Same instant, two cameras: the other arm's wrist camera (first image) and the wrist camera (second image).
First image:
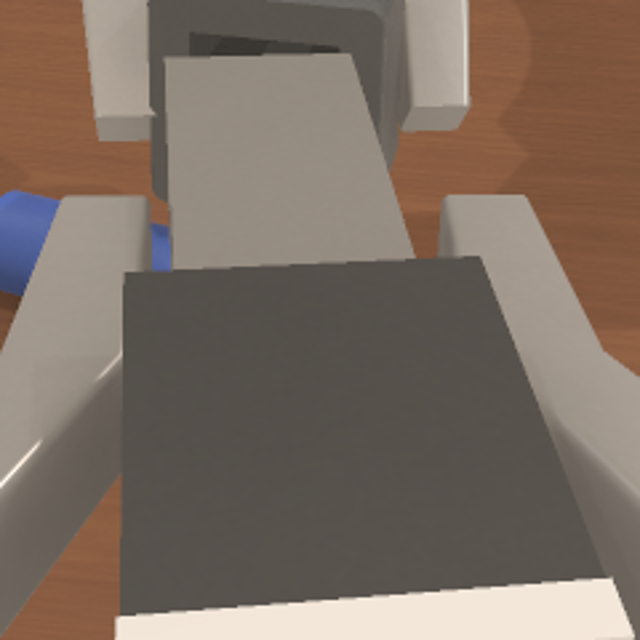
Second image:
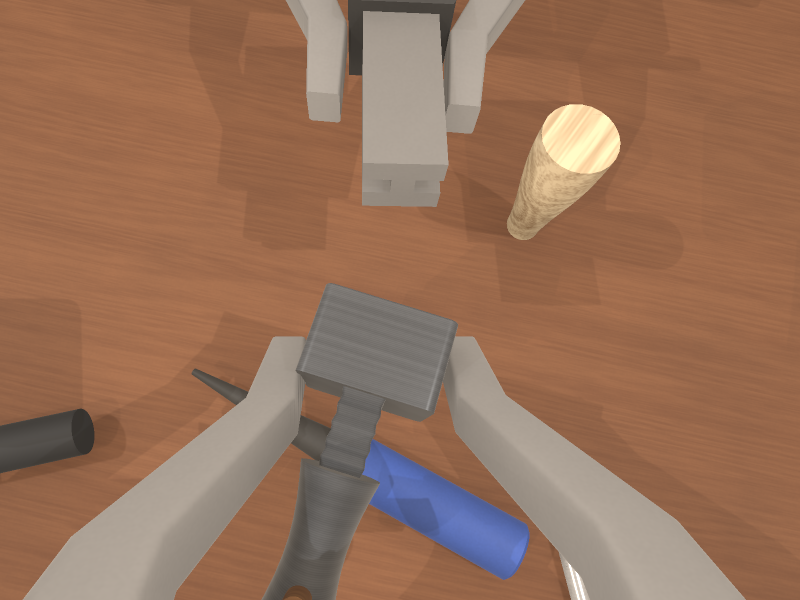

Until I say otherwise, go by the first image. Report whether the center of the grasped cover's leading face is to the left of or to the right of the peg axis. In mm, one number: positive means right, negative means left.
1.1

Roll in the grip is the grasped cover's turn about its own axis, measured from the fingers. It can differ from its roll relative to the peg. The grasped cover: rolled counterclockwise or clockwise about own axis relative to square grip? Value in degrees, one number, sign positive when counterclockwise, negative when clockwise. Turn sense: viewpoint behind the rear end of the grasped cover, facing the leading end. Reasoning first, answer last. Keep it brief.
Across its leading end, its midline runs from [148, 98] to [380, 122]
Square in the fingers, that would run from [148, 98] to [380, 121]
So it's rolled about 0°
=> 0

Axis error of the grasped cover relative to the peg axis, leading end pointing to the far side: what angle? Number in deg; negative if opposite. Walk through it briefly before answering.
Leading end at [263, 109]
30 mm back along its center line: [311, 25]
If it were straight, that would be at [246, 13]
The difference has a component of 18.9 px to the far side
At about 6.47 px/mm, that's 18.9 / 6.47 = 2.9 mm
Its rear end leans asin(2.9 / 30) = 6° that way, so its leading end points to the near side
=> -6

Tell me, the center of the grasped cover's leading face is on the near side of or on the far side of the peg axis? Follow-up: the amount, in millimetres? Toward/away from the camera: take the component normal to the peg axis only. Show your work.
The first image: leading end at [263, 109], peg at [257, 137]
The second image: leading end at [389, 318], peg at [402, 186]
Let g be the gap along the axis, d the offset away from the first image's camera, and s the offset to the right in the first image
s ≈ 1.1 mm
In the first image it looks 3.2 mm out along the axis: 0.48 g - 0.88 d + 0.01 s = 3.2
In the second image it looks 29.9 mm out along the axis: 0.86 g + 0.5 d - 0.13 s = 29.9
Solving: g = 28.1 mm, d = 11.7 mm
=> 11.7 mm to the far side

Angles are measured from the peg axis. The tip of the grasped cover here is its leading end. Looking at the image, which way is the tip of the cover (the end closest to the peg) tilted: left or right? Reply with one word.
left

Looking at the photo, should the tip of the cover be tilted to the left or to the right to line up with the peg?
To the right.
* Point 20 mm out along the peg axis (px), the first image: [244, 54]
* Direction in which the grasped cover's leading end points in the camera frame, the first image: [-0.17, 0.39, -0.90]
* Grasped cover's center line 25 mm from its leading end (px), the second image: [356, 423]
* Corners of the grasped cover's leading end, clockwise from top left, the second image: [325, 280], [460, 321], [440, 349], [332, 315]
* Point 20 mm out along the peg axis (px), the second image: [404, 266]
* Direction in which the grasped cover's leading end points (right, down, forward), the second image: [0.29, -0.91, 0.29]
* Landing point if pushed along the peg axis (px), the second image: [387, 210]
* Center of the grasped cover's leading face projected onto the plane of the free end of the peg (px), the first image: [284, 232]

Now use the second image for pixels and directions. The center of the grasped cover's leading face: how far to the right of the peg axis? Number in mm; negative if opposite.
-3.8

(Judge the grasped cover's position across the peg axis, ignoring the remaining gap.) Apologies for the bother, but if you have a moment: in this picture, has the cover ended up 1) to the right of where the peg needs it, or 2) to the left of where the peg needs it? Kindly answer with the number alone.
2
